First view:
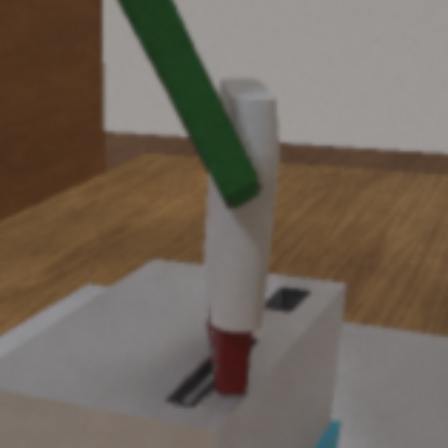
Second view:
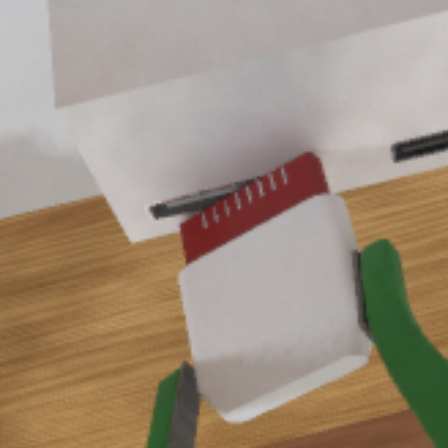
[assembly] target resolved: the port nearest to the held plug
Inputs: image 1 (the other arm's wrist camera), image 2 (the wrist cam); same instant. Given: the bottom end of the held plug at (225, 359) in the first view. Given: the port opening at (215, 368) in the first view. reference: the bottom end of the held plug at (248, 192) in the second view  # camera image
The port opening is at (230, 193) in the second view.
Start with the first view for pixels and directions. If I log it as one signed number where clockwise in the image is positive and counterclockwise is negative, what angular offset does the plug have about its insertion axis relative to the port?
-23.9°
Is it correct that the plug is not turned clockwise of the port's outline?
Yes
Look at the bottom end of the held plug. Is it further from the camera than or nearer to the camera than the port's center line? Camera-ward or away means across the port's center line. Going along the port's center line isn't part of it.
Further
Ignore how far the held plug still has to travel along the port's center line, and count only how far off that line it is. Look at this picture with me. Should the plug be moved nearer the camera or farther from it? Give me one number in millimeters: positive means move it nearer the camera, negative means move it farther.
+2.9 mm
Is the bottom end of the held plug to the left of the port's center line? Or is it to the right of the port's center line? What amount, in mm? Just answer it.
1.5 mm right
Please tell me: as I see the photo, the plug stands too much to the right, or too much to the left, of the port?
Too much to the right
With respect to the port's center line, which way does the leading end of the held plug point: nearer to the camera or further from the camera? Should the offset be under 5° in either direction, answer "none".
none
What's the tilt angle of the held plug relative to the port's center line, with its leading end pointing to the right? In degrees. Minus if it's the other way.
-1.7
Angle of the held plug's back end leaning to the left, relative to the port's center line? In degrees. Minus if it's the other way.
-1.7
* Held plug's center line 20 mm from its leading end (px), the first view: (235, 230)
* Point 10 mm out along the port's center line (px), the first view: (218, 306)
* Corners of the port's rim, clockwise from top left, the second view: (147, 206), (308, 166), (312, 181), (154, 220)
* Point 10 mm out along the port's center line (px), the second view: (238, 239)
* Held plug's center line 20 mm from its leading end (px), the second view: (270, 287)
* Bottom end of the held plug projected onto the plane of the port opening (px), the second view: (247, 190)
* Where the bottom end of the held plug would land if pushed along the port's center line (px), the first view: (225, 361)
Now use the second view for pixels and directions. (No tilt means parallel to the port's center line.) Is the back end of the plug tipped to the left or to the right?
right
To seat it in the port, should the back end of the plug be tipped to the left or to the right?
left
